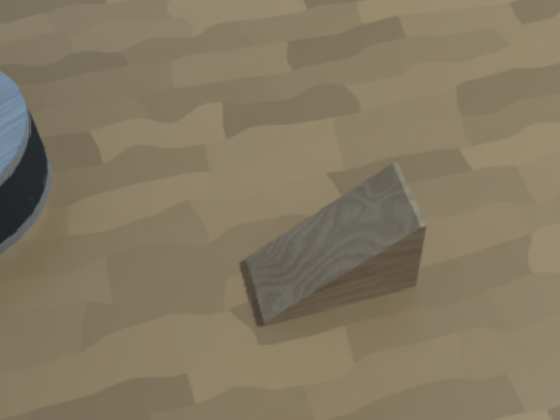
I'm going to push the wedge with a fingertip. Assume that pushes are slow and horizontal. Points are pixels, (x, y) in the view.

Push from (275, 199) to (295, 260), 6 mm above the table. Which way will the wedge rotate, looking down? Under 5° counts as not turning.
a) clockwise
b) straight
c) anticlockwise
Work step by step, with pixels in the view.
In the view, it goes mostly down.
The center of mass is at (352, 249). Projected to the push's height, it's at (351, 260).
The push's line passes left of the center of mass.
Pushing down, left of the center of mass, turns it counterclockwise.
Answer: c
